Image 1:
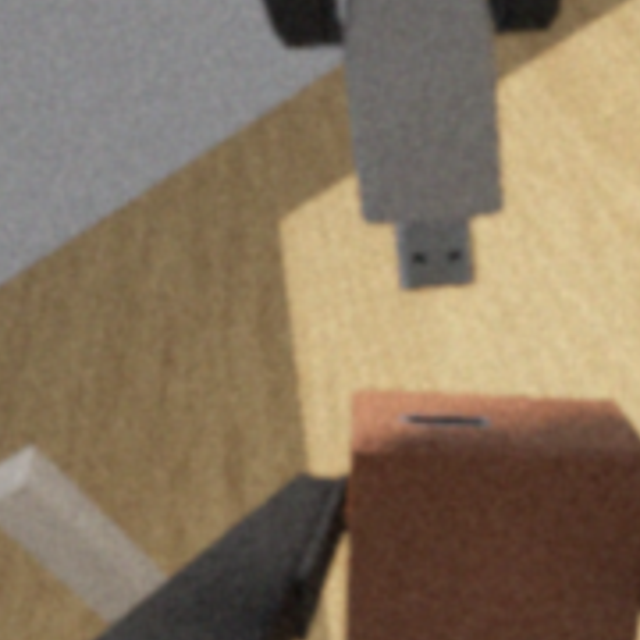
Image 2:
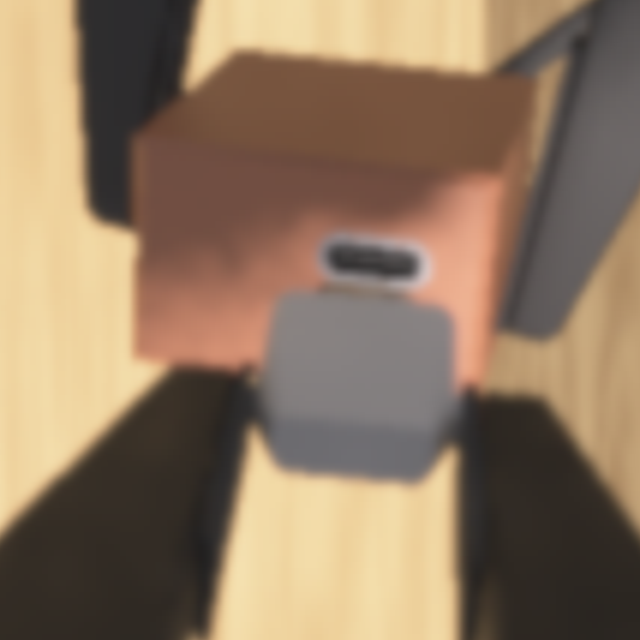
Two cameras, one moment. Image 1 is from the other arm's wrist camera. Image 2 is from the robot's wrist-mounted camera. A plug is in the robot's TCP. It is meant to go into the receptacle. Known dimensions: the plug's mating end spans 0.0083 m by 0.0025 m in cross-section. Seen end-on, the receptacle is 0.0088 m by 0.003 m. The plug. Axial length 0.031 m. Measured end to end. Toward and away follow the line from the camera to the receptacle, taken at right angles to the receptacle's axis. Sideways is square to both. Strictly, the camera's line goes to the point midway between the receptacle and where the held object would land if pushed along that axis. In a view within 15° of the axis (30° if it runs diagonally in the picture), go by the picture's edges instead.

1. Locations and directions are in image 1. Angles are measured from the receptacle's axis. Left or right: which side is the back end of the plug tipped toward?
Left
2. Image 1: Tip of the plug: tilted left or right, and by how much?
Right by 8°
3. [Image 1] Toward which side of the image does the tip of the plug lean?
Right
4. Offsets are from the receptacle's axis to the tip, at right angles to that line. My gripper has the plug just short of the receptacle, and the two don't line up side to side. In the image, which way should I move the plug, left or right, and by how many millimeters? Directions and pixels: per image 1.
Right, 1.6 mm
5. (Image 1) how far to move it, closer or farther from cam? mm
farther, 2.0 mm
